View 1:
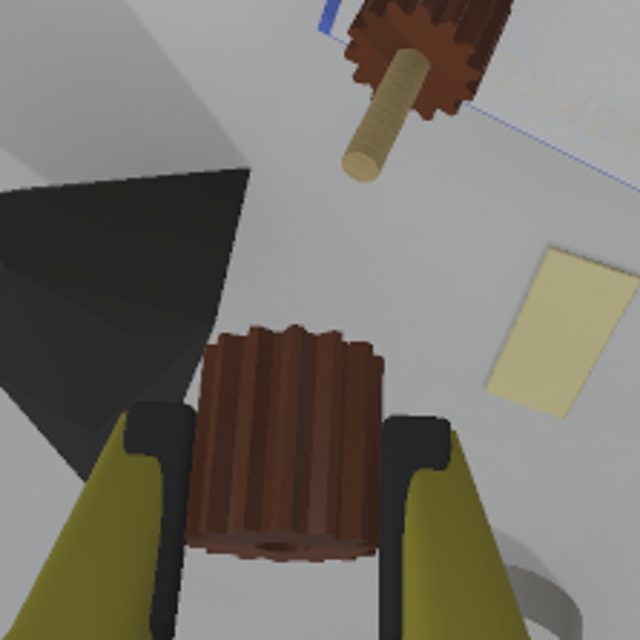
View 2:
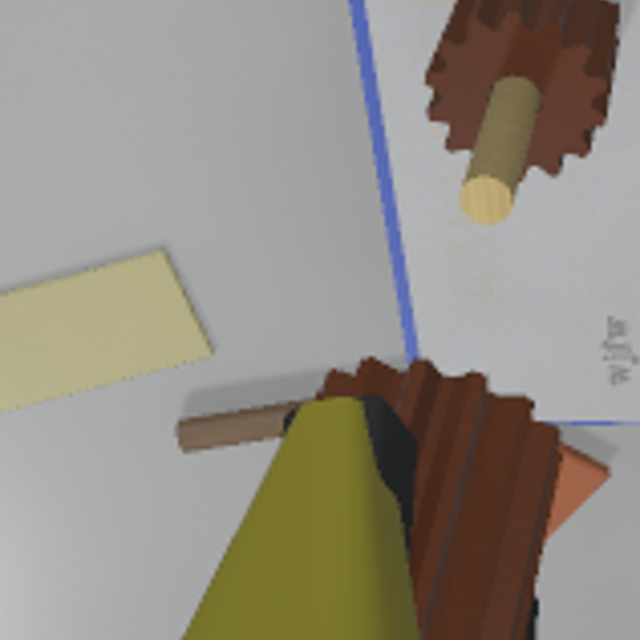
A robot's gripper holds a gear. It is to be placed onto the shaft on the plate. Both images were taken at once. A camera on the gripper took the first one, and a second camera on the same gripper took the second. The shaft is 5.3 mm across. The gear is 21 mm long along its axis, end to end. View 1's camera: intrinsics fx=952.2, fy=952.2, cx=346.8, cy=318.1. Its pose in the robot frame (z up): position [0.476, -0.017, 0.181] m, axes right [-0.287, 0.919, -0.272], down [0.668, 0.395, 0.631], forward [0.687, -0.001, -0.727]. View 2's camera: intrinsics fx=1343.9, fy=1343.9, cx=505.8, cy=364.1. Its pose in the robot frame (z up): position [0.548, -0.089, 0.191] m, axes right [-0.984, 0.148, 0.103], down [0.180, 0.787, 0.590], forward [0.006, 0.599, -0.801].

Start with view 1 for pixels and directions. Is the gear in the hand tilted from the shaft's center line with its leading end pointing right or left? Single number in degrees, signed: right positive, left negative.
-21
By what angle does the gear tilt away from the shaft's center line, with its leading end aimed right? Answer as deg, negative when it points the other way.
-21
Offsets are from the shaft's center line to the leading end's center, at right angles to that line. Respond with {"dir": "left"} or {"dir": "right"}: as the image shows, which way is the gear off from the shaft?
{"dir": "right"}
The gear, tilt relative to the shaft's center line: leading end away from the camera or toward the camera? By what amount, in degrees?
Toward, 7°
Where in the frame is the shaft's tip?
(359,167)
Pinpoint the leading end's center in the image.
(294,359)
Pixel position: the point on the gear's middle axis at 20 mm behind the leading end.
(283,537)
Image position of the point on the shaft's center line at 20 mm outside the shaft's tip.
(303,281)
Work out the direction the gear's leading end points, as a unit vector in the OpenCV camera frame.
[0.04, -0.92, 0.39]
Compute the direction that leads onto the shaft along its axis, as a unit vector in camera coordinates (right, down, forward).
[0.35, -0.77, 0.54]
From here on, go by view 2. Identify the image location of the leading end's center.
(439,425)
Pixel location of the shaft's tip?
(486,200)
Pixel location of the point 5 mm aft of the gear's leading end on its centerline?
(424,480)
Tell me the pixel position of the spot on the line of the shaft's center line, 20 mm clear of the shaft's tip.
(451,319)
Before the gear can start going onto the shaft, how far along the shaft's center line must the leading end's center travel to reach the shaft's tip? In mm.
30.4 mm
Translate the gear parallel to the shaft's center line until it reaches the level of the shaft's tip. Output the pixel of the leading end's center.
(493,227)
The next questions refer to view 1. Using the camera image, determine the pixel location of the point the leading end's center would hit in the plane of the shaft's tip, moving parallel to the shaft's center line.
(381,175)
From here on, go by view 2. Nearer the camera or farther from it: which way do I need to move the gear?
Nearer the camera.
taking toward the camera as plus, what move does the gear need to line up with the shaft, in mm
+2.7 mm
